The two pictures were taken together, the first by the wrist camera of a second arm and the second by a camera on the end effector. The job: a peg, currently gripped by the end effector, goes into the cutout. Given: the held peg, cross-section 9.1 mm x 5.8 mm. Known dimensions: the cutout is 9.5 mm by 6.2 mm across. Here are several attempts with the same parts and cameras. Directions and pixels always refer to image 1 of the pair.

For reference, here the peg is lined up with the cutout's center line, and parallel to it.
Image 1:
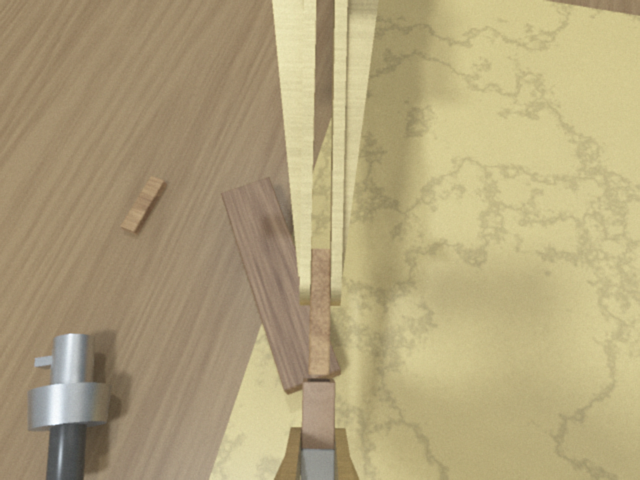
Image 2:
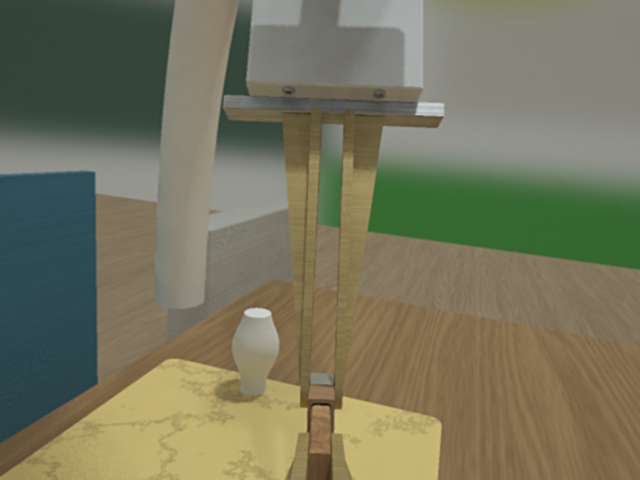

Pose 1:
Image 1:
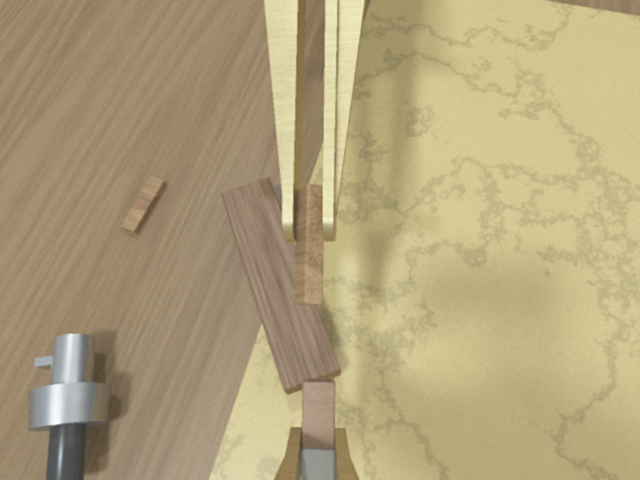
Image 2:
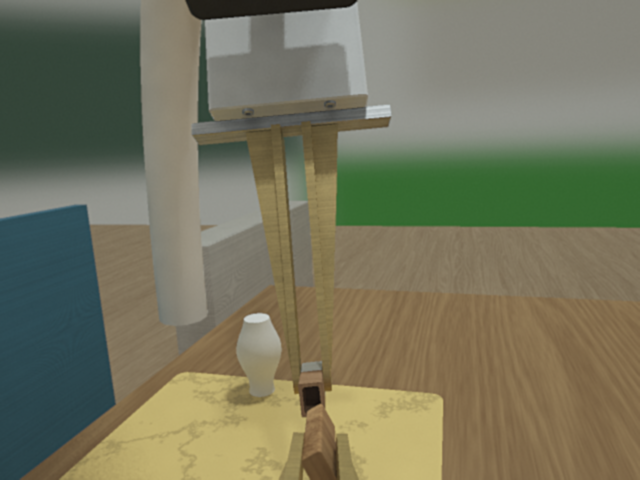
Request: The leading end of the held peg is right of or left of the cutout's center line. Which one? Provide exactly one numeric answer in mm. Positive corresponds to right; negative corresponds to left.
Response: -3

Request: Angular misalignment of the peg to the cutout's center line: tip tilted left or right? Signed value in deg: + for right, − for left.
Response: 0

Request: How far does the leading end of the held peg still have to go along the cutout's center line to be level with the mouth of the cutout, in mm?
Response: 21 mm
